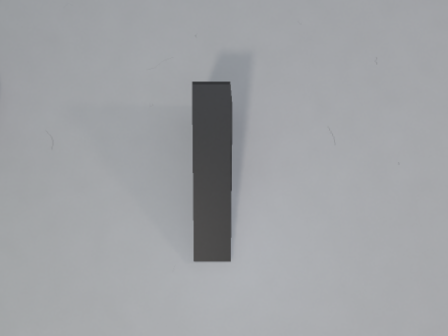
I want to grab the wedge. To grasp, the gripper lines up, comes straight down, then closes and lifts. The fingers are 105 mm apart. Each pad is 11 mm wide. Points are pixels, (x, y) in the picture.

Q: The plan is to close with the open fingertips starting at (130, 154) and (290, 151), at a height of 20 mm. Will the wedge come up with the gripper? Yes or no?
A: Yes
